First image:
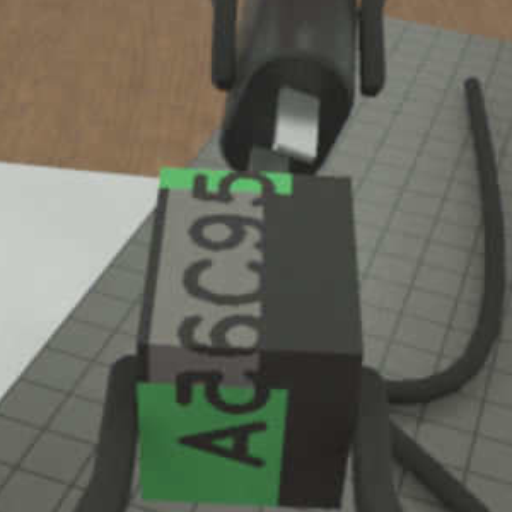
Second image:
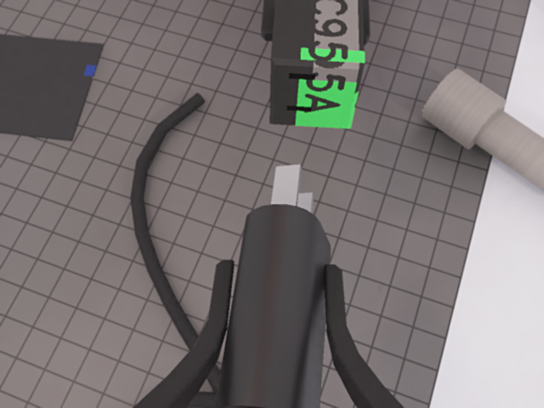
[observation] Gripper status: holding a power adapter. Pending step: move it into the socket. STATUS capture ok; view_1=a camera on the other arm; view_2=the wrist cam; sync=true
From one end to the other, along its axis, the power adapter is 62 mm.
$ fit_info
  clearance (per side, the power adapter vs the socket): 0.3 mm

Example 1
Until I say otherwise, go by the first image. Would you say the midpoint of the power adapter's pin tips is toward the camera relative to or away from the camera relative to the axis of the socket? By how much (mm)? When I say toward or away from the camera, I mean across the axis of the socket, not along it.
away, 8 mm

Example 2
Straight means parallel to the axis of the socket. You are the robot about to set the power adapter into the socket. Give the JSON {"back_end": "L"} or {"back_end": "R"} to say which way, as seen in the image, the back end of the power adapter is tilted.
{"back_end": "R"}

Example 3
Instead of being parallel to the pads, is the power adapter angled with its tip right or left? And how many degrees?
left, 4 degrees

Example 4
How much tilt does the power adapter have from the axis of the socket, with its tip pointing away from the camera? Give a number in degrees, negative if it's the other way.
1

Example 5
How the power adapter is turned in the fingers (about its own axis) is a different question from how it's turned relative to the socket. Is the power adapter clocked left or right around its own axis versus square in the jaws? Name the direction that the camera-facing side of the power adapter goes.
right

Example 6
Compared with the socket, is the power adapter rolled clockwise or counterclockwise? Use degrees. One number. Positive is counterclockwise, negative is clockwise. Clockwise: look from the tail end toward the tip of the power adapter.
18

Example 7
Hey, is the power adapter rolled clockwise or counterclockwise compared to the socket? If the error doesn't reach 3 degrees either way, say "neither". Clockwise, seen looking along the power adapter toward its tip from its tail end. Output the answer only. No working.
counterclockwise

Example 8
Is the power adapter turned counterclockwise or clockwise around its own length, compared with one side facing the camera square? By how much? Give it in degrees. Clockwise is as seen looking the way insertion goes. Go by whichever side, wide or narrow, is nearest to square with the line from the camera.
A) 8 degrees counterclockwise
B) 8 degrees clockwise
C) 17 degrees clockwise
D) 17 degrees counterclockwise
D
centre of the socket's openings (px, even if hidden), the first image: (280, 236)
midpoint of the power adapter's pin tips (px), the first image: (278, 184)
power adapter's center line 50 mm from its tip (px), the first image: (296, 17)
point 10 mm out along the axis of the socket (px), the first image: (280, 190)
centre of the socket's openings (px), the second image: (300, 93)
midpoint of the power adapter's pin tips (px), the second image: (295, 180)
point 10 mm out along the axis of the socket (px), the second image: (299, 122)
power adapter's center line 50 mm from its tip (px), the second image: (273, 369)
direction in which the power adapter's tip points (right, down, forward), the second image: [0.12, -0.84, 0.53]
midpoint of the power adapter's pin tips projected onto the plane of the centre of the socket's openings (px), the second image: (298, 113)
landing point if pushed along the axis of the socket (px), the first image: (277, 284)

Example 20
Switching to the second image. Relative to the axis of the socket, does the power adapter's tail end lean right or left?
left

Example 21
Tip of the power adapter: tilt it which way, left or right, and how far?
3° to the left

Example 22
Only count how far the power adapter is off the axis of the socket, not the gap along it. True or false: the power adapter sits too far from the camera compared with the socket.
True
